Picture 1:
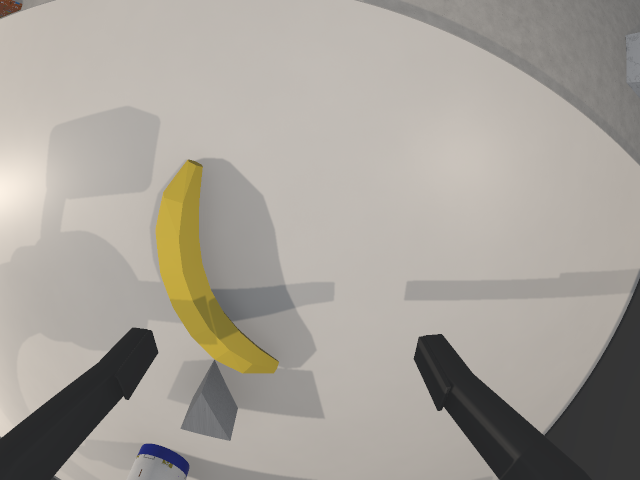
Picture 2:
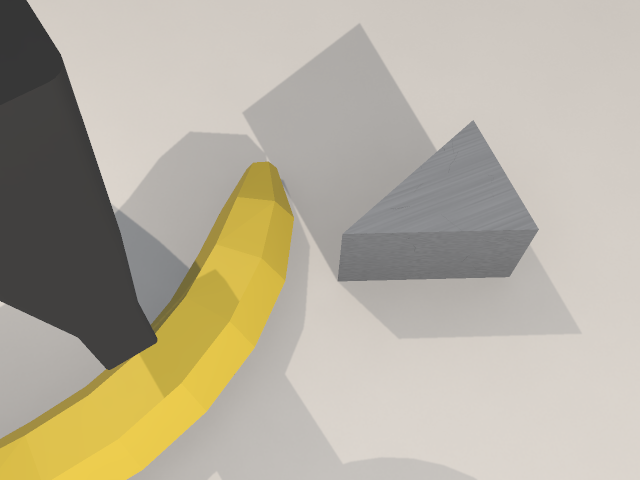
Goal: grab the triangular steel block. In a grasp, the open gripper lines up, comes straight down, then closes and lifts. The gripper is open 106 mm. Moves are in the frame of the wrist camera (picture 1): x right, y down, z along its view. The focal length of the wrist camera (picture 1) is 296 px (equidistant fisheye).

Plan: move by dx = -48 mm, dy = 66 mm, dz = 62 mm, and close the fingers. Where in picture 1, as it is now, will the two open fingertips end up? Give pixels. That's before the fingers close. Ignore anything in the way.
[155, 393] and [305, 408]

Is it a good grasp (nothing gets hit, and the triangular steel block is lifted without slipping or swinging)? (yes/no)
yes

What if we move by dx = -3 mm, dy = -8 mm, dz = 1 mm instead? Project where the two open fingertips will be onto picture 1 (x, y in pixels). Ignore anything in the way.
[149, 321] and [409, 328]

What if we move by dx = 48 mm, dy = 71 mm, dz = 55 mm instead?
[287, 421] and [447, 409]
